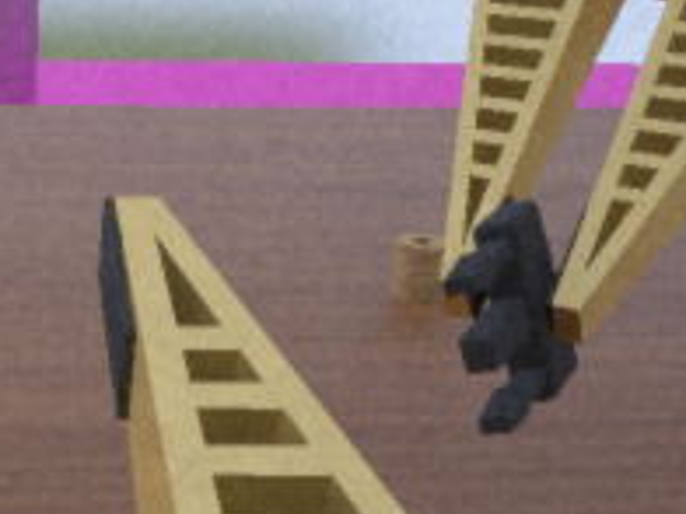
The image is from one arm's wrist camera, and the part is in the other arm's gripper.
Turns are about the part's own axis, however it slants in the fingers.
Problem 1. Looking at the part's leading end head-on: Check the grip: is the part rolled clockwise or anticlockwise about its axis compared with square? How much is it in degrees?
20° anticlockwise

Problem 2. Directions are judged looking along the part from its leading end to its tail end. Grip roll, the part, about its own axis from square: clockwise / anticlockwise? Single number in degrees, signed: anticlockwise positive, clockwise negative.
20

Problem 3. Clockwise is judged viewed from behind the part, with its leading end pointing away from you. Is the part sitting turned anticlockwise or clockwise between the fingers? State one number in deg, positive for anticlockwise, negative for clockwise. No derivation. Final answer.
-20

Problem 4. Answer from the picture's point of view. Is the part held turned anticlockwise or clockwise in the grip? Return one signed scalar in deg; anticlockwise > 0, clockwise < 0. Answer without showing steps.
20
